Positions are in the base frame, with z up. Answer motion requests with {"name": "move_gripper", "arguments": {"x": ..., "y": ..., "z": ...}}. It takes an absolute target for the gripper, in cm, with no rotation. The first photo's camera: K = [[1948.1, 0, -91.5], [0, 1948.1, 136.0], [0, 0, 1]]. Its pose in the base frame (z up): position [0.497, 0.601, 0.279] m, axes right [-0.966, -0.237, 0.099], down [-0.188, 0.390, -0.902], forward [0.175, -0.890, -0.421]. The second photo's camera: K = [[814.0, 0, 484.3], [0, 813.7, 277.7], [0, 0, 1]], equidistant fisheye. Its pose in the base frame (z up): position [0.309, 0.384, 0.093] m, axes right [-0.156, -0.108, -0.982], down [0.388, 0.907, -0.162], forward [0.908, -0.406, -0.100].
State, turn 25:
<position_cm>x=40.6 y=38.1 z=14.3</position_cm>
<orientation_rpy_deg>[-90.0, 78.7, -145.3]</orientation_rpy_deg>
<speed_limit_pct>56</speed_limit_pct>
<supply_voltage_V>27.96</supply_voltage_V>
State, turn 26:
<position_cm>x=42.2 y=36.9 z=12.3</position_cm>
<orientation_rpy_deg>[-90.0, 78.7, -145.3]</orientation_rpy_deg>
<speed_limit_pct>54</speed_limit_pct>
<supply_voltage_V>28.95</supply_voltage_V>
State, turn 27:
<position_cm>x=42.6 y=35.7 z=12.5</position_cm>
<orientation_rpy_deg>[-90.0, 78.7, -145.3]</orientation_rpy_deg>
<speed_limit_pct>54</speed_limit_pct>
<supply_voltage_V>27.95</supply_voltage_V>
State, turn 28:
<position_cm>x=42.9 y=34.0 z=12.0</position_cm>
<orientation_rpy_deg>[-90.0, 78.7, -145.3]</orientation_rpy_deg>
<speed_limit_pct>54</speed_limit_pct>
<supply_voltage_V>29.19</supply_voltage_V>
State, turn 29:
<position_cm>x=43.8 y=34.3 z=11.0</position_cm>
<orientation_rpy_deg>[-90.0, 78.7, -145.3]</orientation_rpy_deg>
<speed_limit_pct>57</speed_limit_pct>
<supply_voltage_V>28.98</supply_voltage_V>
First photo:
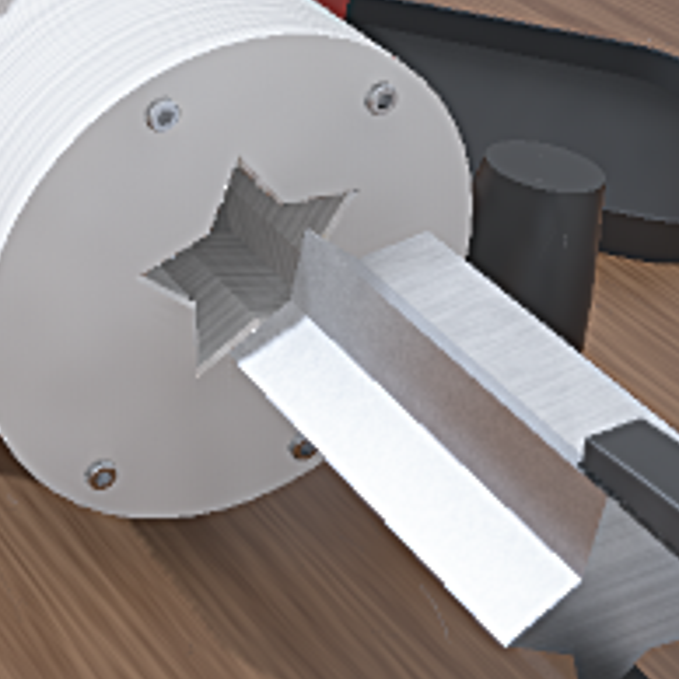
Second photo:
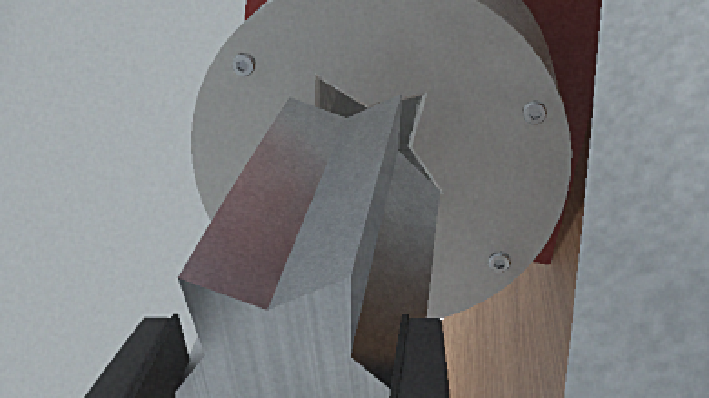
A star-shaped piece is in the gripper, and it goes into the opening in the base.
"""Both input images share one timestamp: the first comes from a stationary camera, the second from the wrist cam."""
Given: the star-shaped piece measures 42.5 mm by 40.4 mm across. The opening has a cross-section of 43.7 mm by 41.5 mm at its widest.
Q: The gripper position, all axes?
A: x=43.8 y=34.3 z=11.0

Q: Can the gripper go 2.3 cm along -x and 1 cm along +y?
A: {"name": "move_gripper", "arguments": {"x": 41.5, "y": 35.3, "z": 11.0}}

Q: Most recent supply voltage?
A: 28.98 V

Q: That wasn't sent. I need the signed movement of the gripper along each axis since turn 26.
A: x=1.6 y=-2.6 z=-1.3

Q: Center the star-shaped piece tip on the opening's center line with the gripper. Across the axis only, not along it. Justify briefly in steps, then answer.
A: Now at x=43.8 y=34.3 z=11.0
Move by x=0.5 y=0.3 z=0.0
x: 43.8 + 0.5 = 44.3
y: 34.3 + 0.3 = 34.6
z: 11.0 + 0.0 = 11.0
Answer: {"name": "move_gripper", "arguments": {"x": 44.3, "y": 34.6, "z": 11.0}}
